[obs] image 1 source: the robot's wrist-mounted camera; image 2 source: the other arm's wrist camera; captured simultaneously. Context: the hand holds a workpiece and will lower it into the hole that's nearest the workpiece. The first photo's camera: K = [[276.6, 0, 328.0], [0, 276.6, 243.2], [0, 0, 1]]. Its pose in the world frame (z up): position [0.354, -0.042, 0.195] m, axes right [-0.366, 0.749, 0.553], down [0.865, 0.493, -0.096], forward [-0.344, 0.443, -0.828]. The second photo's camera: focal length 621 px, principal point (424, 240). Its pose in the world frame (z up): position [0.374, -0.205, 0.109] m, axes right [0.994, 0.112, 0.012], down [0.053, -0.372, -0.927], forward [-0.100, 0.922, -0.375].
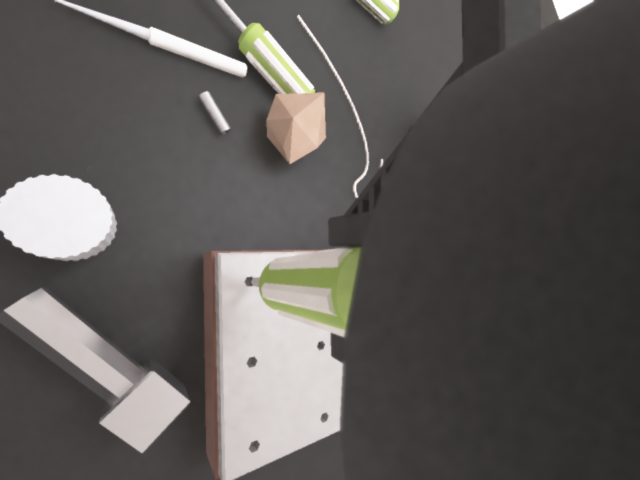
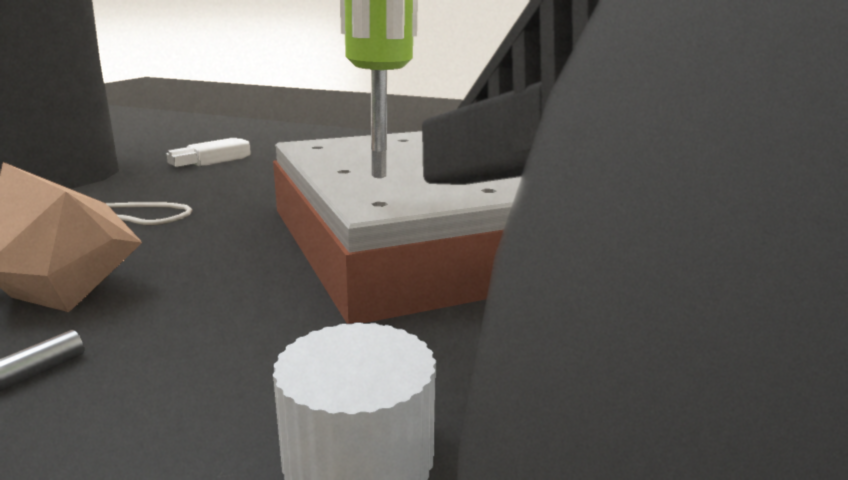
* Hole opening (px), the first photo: (249, 281)
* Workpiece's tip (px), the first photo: (255, 281)
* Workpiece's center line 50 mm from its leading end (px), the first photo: (293, 284)
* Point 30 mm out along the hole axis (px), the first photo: (269, 282)
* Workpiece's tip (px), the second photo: (378, 176)
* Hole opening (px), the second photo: (379, 204)
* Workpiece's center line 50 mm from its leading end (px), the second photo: (379, 28)
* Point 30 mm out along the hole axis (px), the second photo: (378, 121)
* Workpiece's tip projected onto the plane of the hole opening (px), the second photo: (379, 204)
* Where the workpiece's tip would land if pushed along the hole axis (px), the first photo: (249, 281)

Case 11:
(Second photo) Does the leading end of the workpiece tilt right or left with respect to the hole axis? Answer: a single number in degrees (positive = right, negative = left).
-0.9

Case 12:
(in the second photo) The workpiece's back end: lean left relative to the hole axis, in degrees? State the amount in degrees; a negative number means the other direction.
-0.9

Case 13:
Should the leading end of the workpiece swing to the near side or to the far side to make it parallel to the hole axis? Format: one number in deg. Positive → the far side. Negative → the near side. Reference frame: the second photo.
-2.1
